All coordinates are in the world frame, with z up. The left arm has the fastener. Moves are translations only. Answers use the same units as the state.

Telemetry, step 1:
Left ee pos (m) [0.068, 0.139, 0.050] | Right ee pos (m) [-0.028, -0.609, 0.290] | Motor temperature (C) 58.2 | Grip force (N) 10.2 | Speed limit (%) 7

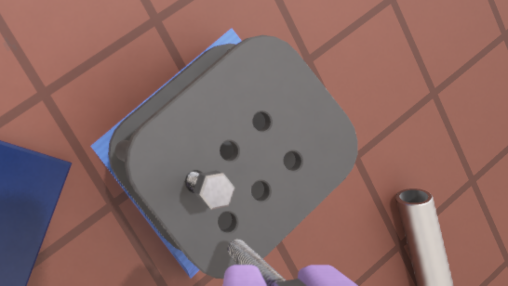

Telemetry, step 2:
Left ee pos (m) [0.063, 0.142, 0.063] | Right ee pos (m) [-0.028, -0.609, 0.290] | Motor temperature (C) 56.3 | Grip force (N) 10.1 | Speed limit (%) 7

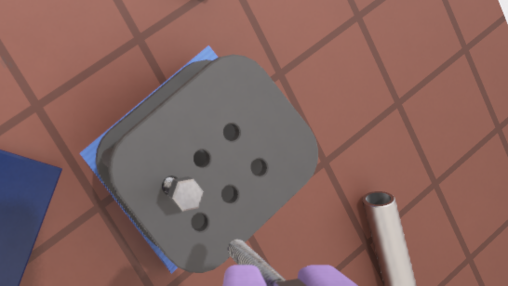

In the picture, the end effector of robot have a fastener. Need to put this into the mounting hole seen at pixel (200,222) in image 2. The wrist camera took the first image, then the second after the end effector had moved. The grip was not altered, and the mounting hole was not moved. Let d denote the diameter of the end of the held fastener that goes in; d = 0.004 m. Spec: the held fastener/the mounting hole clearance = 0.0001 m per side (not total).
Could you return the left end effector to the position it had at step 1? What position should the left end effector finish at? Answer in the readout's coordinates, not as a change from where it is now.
[0.068, 0.139, 0.050]
